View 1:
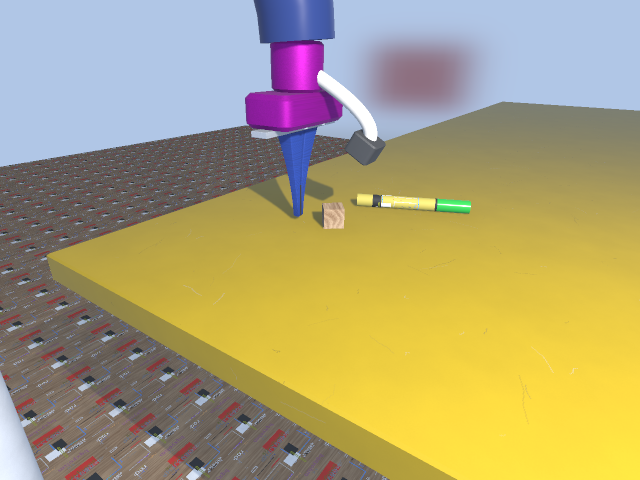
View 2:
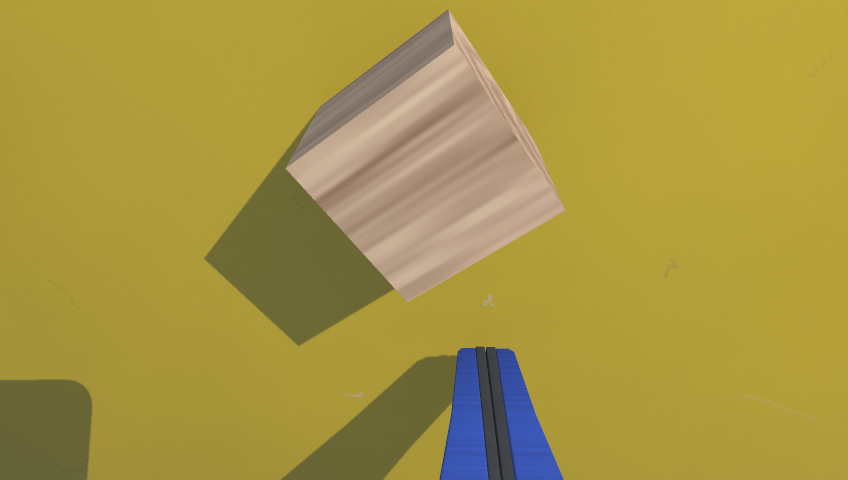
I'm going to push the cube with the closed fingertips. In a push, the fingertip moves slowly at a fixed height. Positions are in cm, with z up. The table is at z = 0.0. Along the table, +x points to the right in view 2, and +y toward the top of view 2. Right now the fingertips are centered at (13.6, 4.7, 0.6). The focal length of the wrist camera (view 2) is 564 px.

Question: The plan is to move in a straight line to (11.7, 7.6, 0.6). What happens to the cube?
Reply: It slides, and turns clockwise by about 20° (seen from above).
